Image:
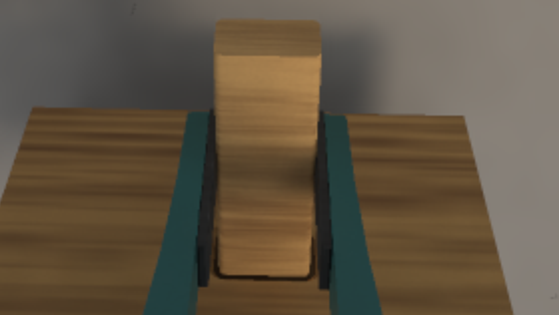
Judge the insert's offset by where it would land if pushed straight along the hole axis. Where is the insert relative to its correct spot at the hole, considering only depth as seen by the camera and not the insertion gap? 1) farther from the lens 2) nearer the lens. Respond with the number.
2
